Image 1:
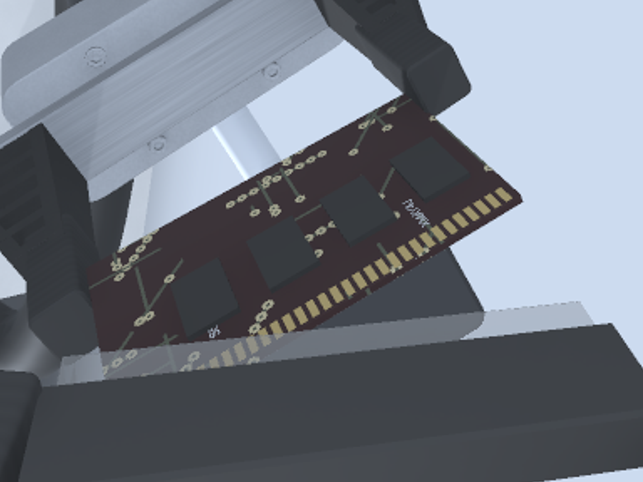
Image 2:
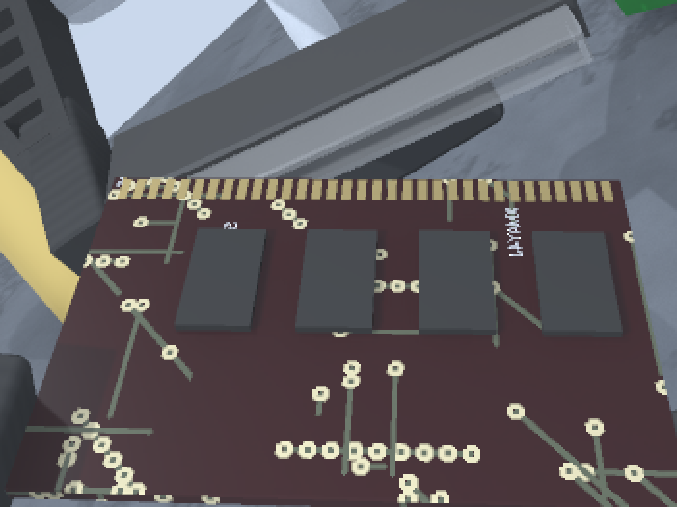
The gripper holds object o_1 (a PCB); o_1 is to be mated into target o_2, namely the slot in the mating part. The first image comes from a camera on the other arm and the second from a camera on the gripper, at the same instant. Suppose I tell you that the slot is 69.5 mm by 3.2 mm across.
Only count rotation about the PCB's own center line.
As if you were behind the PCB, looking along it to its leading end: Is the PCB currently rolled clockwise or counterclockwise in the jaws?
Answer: Counterclockwise
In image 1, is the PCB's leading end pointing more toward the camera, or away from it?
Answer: Toward
